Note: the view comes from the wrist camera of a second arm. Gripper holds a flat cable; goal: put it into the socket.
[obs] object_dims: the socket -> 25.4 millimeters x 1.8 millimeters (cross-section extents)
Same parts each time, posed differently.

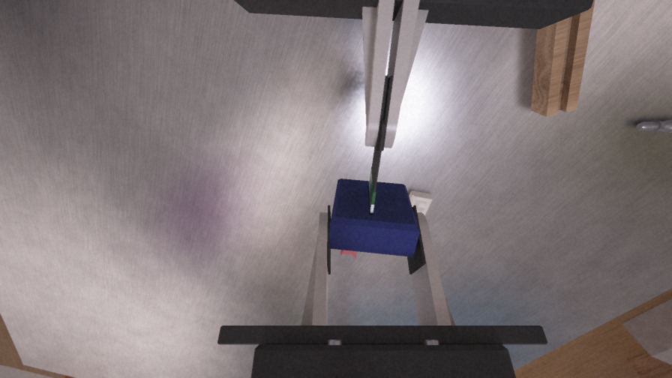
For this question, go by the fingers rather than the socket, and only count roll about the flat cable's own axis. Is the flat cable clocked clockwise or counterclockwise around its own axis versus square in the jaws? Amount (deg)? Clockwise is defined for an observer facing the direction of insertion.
0°

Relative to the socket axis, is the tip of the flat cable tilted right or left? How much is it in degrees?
0°

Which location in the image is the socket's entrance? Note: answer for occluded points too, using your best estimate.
(370, 199)

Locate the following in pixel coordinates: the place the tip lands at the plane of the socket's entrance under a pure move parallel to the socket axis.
(370, 199)

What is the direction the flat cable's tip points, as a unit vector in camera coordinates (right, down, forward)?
[-0.05, 0.87, 0.50]

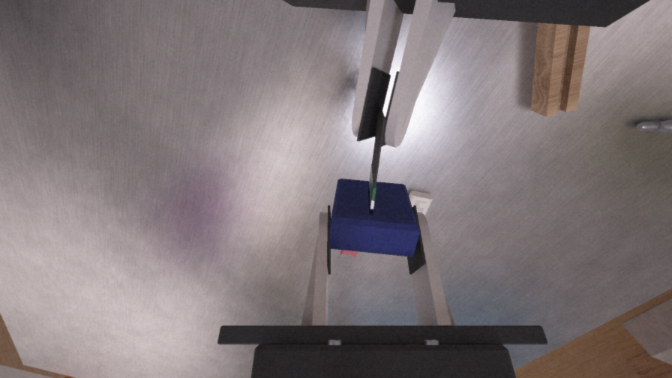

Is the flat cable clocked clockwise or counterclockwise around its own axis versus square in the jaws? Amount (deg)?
counterclockwise, 23°

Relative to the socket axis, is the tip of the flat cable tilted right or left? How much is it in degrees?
0°

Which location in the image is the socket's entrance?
(370, 199)

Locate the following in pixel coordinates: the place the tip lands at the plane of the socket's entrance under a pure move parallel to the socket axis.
(370, 199)

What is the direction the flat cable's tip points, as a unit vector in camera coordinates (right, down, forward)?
[-0.05, 0.87, 0.49]

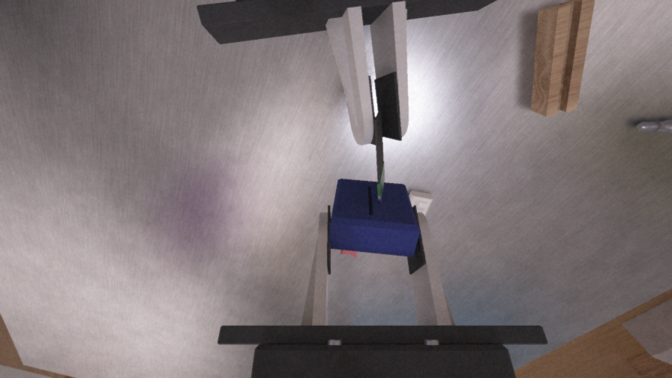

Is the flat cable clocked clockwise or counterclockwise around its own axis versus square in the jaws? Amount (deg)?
clockwise, 27°

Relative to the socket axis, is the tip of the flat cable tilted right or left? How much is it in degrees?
right, 10°

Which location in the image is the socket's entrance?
(370, 199)

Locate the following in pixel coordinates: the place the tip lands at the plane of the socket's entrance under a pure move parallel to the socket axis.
(381, 192)

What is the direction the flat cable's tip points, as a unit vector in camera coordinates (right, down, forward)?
[0.12, 0.87, 0.48]

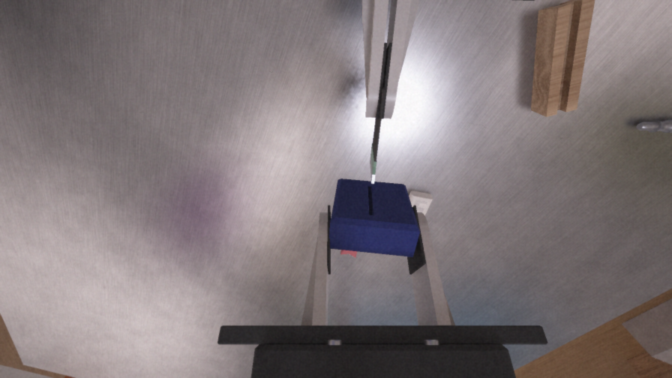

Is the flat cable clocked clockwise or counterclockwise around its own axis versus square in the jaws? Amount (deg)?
0°

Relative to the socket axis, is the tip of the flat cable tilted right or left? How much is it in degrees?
right, 1°

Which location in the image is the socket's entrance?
(370, 199)

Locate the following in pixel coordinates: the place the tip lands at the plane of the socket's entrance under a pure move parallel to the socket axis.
(369, 191)

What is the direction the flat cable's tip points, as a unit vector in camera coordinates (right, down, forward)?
[-0.04, 0.88, 0.47]

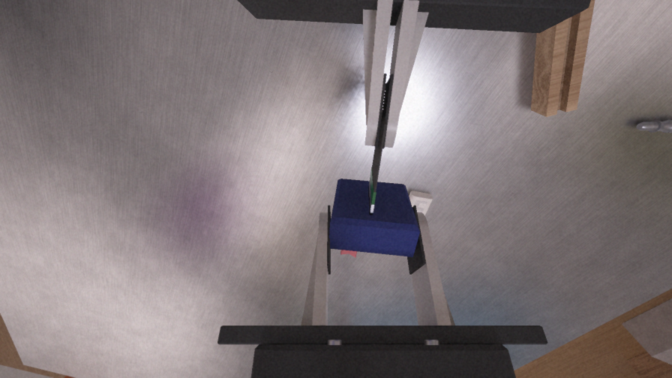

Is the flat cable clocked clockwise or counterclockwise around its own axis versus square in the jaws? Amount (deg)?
counterclockwise, 2°

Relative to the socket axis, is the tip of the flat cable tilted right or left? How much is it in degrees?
0°

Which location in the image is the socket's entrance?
(370, 199)

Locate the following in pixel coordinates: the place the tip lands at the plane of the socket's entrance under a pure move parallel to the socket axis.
(370, 199)

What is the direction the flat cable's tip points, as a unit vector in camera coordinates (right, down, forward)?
[-0.06, 0.87, 0.50]

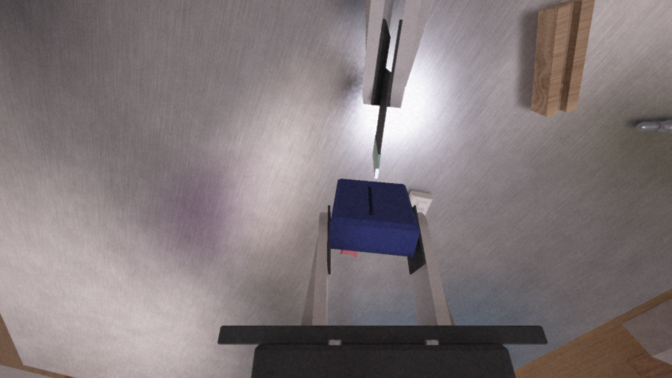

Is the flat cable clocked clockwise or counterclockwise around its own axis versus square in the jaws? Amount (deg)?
counterclockwise, 11°

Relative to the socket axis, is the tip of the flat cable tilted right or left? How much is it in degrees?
0°

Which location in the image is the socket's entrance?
(370, 199)

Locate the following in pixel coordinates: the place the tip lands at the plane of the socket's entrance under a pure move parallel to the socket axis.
(369, 199)

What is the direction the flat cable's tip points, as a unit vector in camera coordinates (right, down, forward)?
[-0.05, 0.87, 0.49]

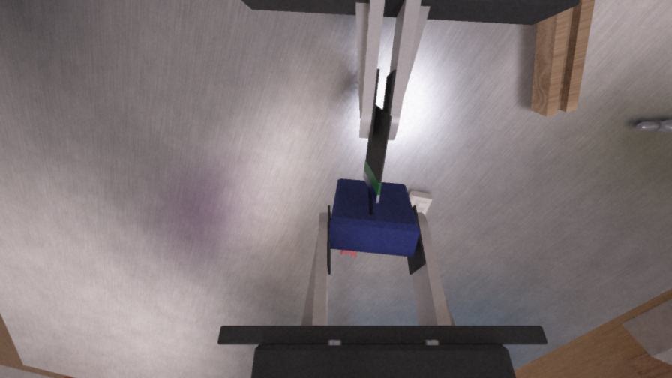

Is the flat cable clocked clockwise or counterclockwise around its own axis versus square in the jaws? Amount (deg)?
counterclockwise, 13°

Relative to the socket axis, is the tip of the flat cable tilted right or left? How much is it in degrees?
0°

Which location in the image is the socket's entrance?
(370, 199)

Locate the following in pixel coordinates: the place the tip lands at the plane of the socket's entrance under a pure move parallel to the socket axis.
(369, 193)

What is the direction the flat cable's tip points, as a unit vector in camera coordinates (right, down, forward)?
[-0.05, 0.87, 0.50]

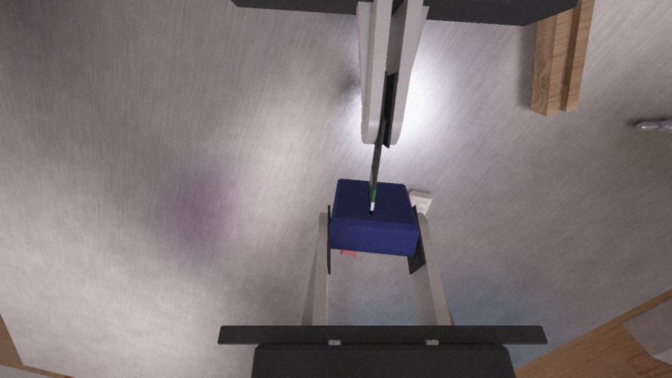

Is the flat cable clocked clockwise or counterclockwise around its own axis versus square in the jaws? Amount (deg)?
clockwise, 7°

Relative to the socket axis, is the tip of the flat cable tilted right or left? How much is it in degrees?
0°

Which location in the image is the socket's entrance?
(370, 199)

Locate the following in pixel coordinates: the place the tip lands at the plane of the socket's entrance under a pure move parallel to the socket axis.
(370, 199)

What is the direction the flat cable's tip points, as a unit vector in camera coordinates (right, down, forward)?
[-0.05, 0.87, 0.50]
